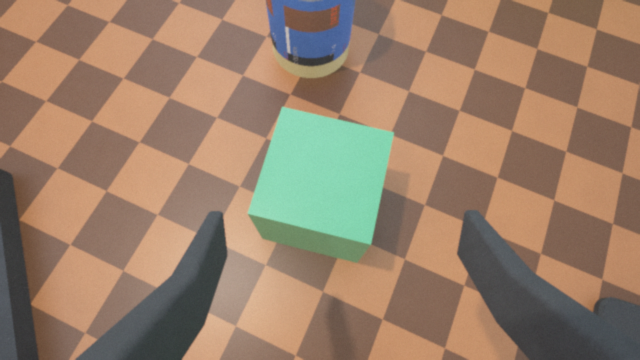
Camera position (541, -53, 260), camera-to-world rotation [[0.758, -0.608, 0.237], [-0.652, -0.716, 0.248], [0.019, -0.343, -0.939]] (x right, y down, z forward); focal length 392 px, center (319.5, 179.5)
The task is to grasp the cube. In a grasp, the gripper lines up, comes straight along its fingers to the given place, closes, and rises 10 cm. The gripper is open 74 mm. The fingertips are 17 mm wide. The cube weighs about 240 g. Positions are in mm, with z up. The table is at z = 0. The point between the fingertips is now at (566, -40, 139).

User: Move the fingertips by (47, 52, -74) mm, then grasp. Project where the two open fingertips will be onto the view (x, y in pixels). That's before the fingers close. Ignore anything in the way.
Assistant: (266, 137) and (399, 137)

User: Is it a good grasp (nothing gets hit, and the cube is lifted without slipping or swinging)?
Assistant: Yes.

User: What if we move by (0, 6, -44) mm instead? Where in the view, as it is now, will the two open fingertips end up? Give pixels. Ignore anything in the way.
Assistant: (238, 246) and (413, 245)

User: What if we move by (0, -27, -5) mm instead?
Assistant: (280, 304) and (518, 302)
